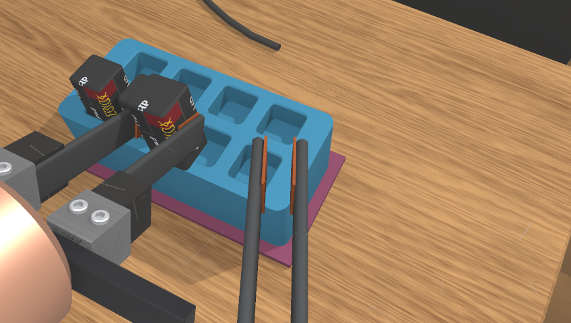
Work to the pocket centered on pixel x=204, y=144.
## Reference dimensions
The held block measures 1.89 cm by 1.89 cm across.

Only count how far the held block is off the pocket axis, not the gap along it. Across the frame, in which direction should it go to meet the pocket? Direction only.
right
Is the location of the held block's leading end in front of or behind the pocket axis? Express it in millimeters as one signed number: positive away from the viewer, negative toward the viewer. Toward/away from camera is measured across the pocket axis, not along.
-8.8
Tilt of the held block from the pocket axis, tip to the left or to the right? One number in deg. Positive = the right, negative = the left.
3.2
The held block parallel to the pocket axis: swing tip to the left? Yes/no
yes
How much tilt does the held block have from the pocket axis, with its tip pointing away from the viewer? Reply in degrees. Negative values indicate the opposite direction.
-4.0
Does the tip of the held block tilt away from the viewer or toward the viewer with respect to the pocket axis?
toward
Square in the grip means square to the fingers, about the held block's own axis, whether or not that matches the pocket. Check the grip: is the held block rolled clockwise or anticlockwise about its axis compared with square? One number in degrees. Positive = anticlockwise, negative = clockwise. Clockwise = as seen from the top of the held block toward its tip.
0.0
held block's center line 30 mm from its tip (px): [162, 107]
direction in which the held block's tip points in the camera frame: [0.08, 0.57, 0.82]
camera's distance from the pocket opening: 24.6 cm
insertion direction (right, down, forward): [0.01, 0.53, 0.85]
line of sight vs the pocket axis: 35.5°
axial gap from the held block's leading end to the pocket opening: 12.4 mm
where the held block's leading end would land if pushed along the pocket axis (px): [186, 164]
